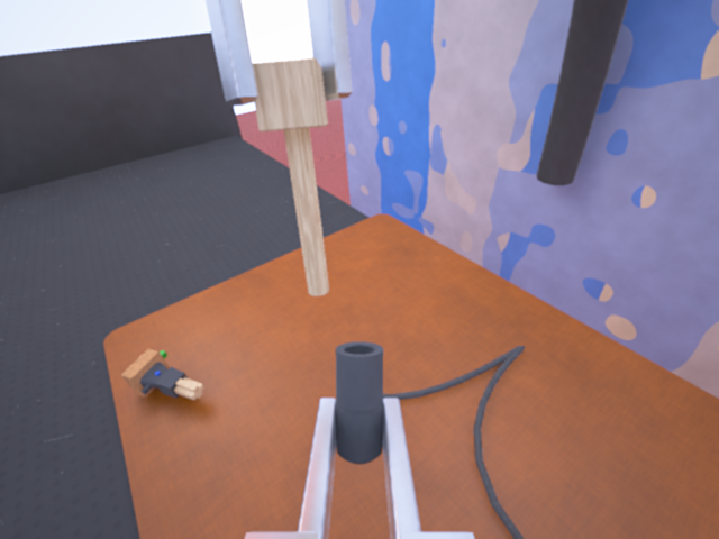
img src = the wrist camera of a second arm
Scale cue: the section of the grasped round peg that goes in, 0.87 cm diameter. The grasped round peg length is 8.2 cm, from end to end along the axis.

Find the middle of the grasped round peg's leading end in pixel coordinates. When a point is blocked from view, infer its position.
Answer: (319, 291)
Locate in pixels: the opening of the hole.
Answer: (359, 348)
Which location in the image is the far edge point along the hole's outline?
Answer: (358, 344)
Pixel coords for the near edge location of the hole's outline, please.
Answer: (360, 353)
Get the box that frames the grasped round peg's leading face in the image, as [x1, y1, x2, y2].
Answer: [308, 286, 329, 296]
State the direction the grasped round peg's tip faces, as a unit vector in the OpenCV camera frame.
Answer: [0.08, 0.91, 0.40]
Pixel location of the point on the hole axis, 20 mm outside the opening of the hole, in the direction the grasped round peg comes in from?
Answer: (359, 292)
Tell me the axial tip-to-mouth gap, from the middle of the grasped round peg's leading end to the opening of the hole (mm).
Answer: 16.9
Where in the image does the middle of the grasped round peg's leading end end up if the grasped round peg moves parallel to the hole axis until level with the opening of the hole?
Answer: (319, 330)
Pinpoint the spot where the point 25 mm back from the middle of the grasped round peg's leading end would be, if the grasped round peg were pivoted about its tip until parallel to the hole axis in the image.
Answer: (318, 230)
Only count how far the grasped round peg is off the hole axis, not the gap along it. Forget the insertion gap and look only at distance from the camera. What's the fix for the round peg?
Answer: Move it toward the camera.
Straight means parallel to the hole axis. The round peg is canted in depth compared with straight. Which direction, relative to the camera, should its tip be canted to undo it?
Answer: Toward the camera
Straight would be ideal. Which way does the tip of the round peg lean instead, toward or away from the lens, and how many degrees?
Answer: Away from the lens, 18°
